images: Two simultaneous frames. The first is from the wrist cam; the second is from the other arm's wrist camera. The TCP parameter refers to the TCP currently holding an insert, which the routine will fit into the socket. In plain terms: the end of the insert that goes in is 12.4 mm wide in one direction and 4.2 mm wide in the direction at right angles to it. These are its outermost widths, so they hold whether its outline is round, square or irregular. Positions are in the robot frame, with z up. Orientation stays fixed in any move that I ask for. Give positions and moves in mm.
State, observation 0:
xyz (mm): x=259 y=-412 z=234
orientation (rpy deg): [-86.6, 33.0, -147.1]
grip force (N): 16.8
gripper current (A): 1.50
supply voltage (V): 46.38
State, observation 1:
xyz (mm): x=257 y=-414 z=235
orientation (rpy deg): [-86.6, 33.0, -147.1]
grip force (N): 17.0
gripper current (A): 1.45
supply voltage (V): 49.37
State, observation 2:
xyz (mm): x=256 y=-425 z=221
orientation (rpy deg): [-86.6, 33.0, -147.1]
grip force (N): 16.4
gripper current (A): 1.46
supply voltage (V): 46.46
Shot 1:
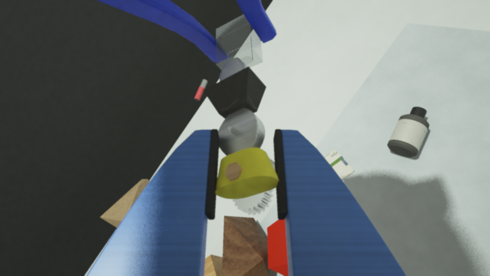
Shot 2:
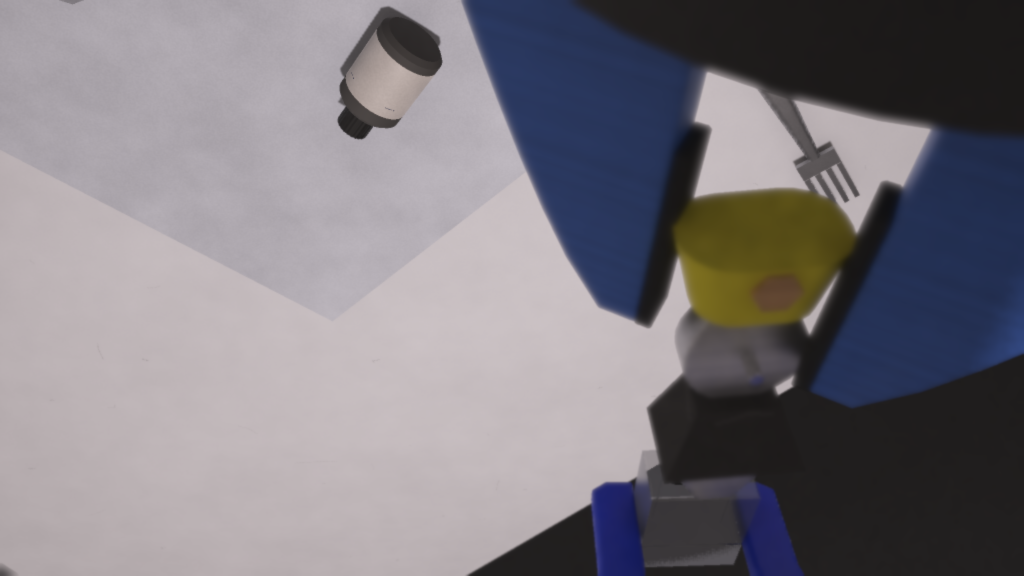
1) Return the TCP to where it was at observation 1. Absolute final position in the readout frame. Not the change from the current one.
x=257 y=-414 z=235
